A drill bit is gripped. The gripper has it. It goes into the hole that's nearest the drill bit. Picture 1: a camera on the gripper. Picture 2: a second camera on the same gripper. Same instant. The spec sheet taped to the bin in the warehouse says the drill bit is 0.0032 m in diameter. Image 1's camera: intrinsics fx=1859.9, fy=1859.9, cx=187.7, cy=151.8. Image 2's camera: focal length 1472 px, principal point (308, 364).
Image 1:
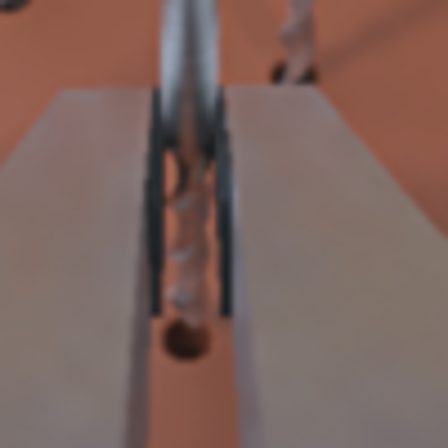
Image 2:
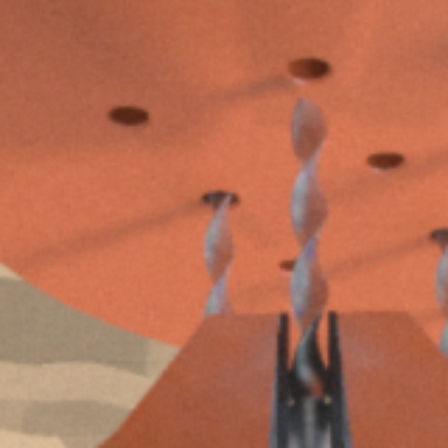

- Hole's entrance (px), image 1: (187, 337)
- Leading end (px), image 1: (186, 309)
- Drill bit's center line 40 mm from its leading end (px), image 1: (189, 25)
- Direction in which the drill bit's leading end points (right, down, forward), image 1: [-0.01, 0.46, 0.89]
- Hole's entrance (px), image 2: (308, 71)
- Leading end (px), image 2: (309, 107)
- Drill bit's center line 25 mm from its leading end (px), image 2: (309, 369)
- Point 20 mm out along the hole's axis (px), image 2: (312, 284)
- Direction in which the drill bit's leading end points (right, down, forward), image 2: [0.00, -0.89, 0.45]
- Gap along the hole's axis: 0.31 cm
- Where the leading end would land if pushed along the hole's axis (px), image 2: (308, 75)
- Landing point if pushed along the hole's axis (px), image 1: (186, 329)
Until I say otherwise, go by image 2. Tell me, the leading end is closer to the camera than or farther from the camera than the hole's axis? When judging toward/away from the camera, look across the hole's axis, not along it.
Farther
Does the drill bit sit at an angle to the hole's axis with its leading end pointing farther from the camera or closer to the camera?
Farther
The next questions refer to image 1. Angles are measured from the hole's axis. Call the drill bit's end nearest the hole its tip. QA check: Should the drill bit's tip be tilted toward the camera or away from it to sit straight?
The tip should be tilted 5° toward the camera.
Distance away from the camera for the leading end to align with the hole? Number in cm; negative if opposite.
-0.06
